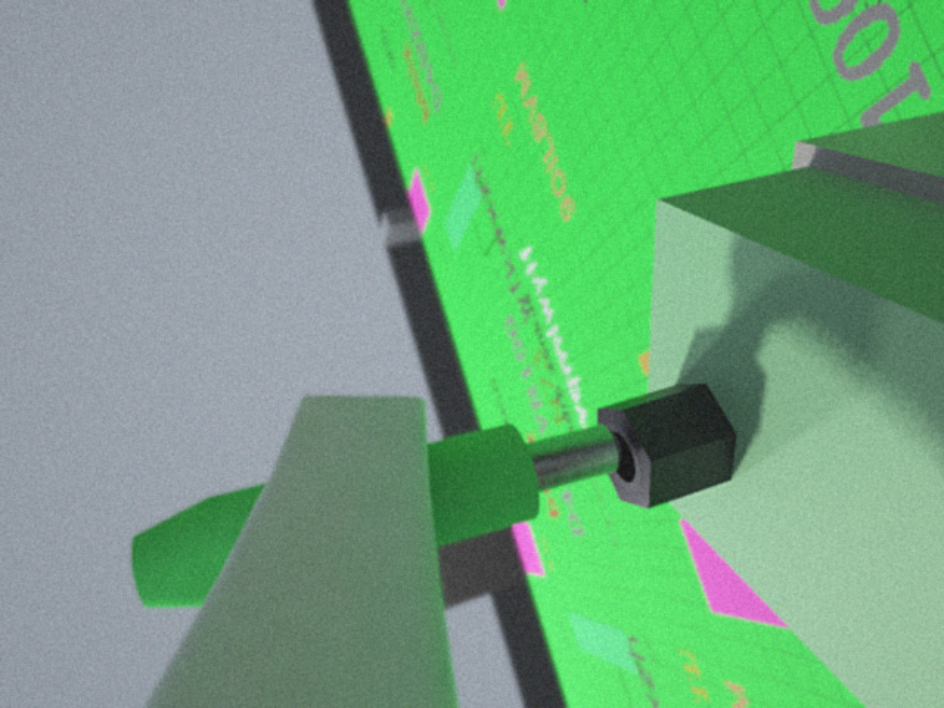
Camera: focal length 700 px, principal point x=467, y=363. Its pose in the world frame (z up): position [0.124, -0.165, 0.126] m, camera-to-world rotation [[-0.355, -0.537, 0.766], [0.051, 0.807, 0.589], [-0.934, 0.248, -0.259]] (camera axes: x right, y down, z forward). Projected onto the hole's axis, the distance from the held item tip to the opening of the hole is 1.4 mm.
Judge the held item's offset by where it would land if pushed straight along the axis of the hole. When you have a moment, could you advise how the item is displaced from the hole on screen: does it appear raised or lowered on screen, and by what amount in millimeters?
Raised, 1.4 mm

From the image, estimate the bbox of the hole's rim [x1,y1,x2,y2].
[607, 431, 635, 482]

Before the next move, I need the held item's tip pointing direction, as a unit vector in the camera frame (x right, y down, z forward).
[0.95, -0.21, 0.24]

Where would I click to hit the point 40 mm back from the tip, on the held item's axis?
x=242, y=544

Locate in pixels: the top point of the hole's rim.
x=612, y=431

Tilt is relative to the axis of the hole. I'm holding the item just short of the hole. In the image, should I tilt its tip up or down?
Up

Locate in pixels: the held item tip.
x=612, y=446

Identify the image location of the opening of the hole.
x=621, y=456

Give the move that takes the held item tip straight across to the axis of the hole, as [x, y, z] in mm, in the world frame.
[0.2, 2.3, 0.0]

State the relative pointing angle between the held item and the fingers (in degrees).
71°

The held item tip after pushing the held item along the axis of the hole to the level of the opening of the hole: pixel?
x=623, y=442

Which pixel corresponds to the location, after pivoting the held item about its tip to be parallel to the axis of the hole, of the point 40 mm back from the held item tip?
x=246, y=562

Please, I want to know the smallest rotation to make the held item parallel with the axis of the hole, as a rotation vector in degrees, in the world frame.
[-1, -2, 0]

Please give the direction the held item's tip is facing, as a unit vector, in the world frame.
[-0.04, 0.02, -1.00]

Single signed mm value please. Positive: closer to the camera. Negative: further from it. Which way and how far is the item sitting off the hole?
1.8
